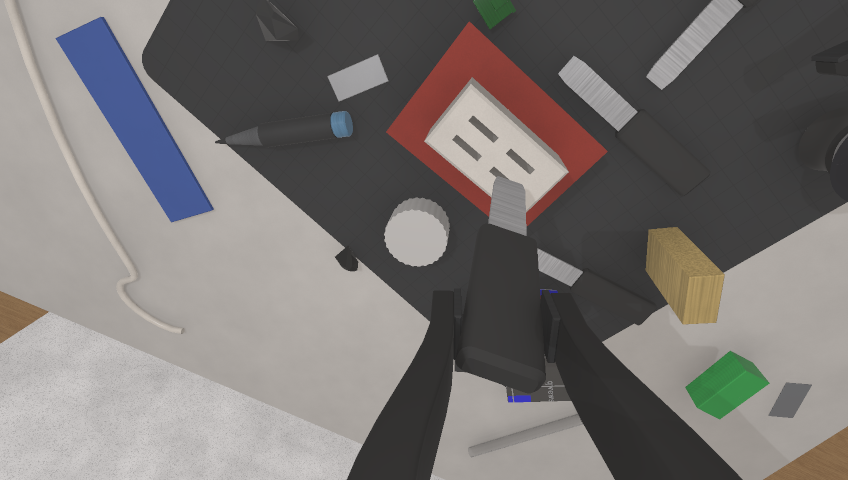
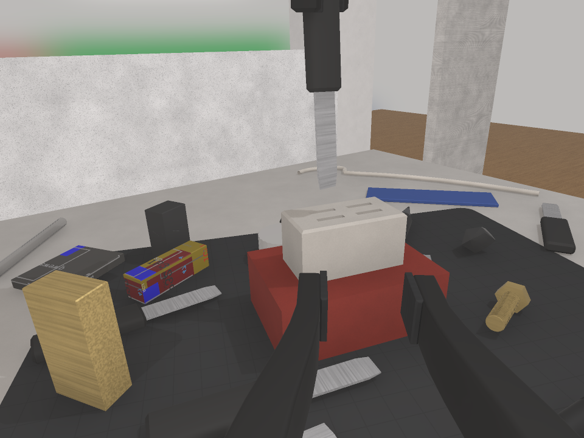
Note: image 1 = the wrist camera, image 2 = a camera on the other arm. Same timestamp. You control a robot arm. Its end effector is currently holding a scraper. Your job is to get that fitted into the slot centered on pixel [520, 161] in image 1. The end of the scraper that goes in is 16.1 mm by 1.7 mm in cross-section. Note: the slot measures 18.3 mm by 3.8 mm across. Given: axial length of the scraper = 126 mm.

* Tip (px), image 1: x=509, y=180
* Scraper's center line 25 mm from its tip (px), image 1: x=508, y=202
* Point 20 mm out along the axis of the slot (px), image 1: x=523, y=173
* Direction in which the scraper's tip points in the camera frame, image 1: [0.20, -0.52, 0.83]
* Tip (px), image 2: x=327, y=187
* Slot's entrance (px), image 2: x=330, y=218
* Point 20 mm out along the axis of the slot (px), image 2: x=330, y=187
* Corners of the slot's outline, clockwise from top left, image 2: x=315, y=219, x=342, y=214, x=345, y=216, x=318, y=221
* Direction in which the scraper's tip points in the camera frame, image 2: [0.06, 0.96, 0.28]
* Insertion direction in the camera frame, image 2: [0.03, 0.92, 0.38]
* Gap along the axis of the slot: 17.2 mm
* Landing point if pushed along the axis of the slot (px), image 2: x=327, y=213
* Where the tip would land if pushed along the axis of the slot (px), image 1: x=507, y=170

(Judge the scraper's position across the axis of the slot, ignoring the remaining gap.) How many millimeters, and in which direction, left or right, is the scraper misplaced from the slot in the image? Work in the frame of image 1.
7.7 mm, left

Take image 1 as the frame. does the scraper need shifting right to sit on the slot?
yes

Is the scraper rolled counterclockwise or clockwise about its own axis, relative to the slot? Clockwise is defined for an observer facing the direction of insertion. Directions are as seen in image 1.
Counterclockwise

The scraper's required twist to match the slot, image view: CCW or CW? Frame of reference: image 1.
CW

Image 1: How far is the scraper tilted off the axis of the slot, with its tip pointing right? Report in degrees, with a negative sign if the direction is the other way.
5.5

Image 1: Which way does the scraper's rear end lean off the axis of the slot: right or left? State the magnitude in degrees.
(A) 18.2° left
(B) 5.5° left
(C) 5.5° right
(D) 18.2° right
B

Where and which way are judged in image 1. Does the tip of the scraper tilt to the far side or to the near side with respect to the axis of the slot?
Near side

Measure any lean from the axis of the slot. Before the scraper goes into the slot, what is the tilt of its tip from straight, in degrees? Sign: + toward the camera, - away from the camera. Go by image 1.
+3.2°

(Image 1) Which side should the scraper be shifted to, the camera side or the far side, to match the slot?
The camera side, 3.0 mm.

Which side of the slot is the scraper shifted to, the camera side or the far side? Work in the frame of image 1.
The far side, 3.0 mm.

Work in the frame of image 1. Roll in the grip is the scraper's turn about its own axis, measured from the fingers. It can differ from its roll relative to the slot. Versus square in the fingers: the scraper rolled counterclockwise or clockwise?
Clockwise

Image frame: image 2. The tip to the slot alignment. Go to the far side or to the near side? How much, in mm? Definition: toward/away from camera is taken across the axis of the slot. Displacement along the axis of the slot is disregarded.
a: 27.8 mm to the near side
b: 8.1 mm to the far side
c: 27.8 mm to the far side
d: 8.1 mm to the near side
d

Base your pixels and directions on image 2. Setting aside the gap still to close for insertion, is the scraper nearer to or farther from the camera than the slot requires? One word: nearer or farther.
farther
